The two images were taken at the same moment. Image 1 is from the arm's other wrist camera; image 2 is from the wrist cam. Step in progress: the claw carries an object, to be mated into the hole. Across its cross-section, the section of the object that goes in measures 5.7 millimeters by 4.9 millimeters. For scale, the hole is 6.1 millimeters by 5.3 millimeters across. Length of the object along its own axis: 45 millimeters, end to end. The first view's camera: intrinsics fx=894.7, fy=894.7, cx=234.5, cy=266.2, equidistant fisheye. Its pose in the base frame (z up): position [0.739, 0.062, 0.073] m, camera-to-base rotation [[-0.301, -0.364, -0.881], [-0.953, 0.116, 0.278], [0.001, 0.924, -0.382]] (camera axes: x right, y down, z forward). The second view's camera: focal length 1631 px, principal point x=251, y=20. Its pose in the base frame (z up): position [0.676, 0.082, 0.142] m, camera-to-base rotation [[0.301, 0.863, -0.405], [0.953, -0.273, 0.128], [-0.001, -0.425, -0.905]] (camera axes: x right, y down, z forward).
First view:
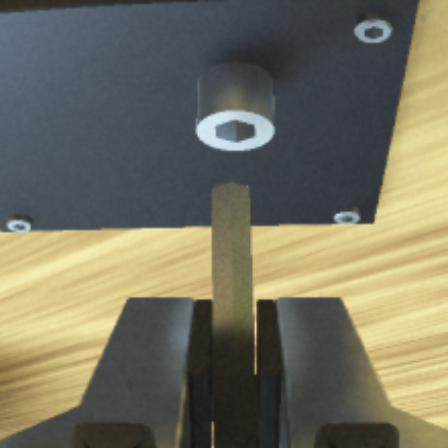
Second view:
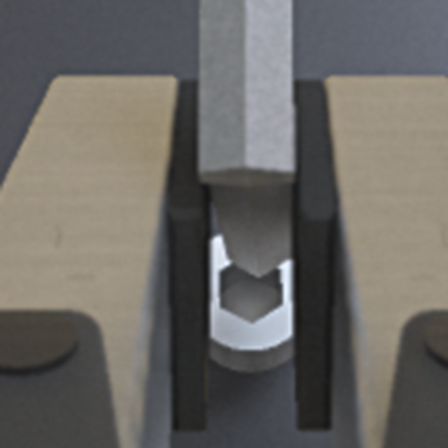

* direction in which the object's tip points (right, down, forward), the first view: [-0.02, -0.85, 0.52]
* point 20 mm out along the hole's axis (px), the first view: x=235, y=269
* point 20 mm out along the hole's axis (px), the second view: x=250, y=210
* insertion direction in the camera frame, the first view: [0.00, -0.92, 0.38]
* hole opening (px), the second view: x=250, y=287

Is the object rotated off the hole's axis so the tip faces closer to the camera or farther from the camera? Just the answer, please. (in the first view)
farther

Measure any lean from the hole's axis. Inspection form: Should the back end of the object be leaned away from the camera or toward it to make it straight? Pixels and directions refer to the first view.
The back end should be leaned 9° away from the camera.
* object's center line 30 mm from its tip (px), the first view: x=235, y=405
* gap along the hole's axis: 9 mm
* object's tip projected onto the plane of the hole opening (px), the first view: x=230, y=136
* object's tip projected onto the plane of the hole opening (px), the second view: x=258, y=273
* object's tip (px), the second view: x=258, y=241
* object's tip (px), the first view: x=230, y=192
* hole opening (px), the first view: x=235, y=131

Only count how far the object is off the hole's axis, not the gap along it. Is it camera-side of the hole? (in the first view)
No.

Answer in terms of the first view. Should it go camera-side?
Yes.

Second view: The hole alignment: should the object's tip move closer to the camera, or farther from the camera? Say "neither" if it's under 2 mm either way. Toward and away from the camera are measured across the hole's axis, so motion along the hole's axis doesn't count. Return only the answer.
neither

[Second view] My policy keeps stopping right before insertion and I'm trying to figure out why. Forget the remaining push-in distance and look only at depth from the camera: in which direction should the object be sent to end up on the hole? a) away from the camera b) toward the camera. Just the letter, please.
b
